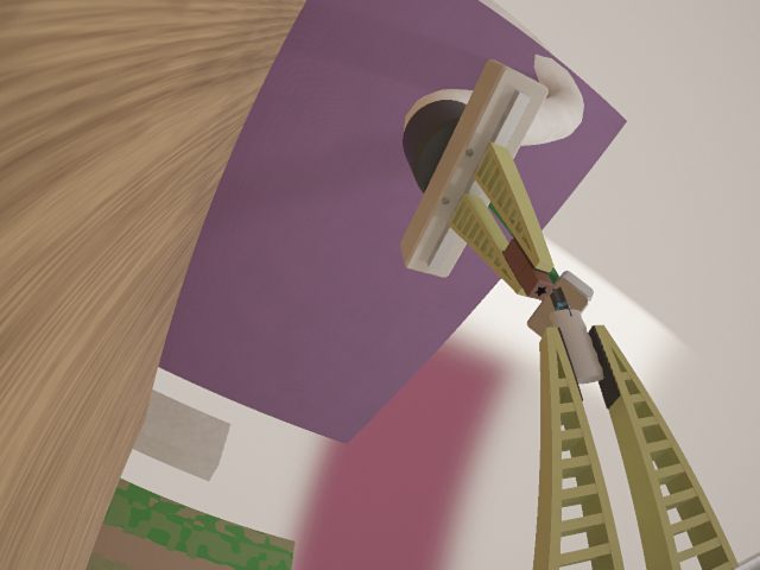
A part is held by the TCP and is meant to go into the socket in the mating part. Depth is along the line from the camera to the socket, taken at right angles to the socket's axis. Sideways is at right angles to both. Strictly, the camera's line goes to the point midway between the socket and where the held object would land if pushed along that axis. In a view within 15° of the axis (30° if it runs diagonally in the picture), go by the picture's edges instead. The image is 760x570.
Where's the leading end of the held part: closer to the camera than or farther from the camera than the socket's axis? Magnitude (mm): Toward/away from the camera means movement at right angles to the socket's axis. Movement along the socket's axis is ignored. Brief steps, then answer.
Tip at (556, 291), socket at (540, 291)
Gap along the axis ≈ 18.2 mm
Pushed straight in, it lands at (537, 262)
Its miss has a component of 26.3 px closer to the camera
Scale that way ≈ 1.68 px/mm
Offset = 26.3 / 1.68 = 15.7 mm
So: closer, 15.7 mm

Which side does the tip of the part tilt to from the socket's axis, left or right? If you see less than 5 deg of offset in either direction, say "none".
right

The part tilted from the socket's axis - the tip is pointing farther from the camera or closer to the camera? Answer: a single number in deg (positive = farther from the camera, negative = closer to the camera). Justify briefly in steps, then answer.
If it were straight, the part would be seen about 49° from end-on
It's seen about 53° from end-on
Its rear end leans 53 - 49 = 4° farther from the camera, so its tip points closer to the camera
So: -4

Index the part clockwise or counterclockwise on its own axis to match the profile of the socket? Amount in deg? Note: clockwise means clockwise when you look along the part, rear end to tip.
Unclear from this view: probably between 40 deg clockwise and 8 deg clockwise. A closer look or another angle would help.
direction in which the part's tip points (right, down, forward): [-0.01, -0.71, 0.70]
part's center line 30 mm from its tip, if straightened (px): (591, 351)
